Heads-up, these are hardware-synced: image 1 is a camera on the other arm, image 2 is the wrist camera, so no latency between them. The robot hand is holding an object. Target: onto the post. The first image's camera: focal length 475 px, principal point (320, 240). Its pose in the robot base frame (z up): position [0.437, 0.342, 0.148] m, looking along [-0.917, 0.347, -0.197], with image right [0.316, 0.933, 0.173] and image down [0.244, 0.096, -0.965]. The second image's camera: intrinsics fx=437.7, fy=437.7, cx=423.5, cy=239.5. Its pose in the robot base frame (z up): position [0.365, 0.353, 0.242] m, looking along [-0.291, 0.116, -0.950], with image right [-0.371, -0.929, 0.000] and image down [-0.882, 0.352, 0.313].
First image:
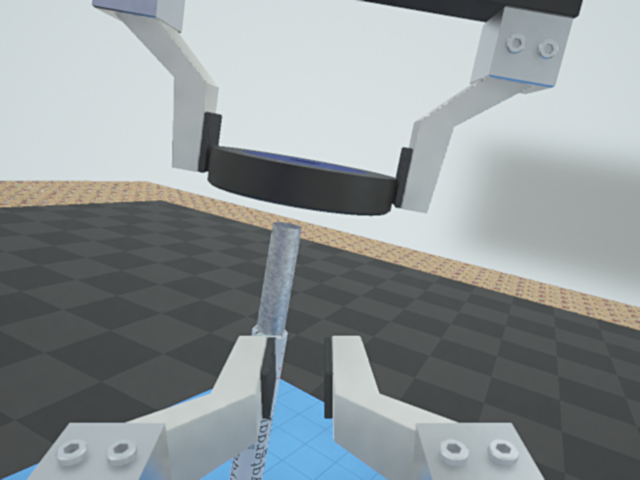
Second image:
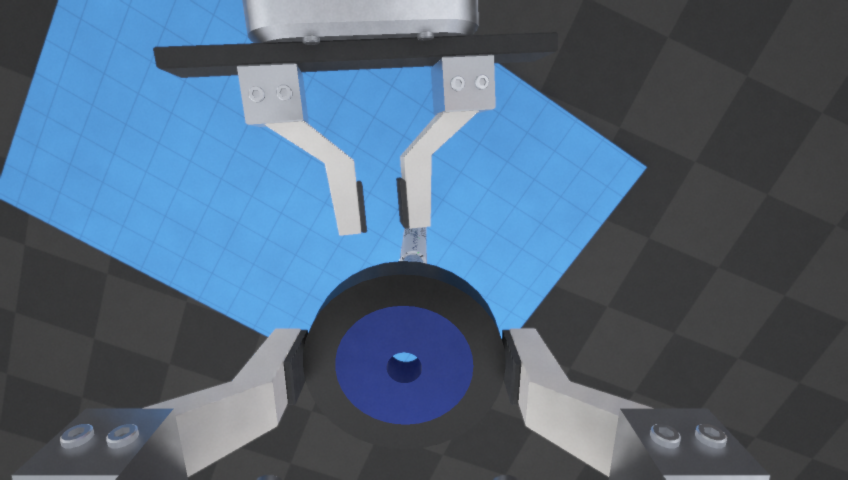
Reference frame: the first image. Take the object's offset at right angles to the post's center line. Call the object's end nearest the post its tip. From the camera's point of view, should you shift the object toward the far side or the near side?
The near side

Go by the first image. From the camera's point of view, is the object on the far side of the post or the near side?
The far side
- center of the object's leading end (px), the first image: (299, 196)
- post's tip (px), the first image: (287, 225)
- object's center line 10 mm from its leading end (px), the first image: (305, 162)
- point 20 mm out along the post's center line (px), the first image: (299, 153)
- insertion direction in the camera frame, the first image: [-0.17, 0.97, 0.20]
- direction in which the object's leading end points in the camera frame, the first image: [-0.17, 0.97, 0.20]
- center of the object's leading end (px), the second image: (405, 347)
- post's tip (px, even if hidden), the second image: (410, 303)
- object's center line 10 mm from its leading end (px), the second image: (404, 367)
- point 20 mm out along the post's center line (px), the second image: (408, 338)
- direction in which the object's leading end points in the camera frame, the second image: [0.00, -0.31, 0.95]
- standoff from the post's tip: 7.4 mm
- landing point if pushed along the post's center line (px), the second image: (406, 334)
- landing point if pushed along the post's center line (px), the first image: (295, 220)

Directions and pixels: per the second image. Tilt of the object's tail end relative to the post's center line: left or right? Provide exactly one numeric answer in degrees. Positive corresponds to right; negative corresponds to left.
0
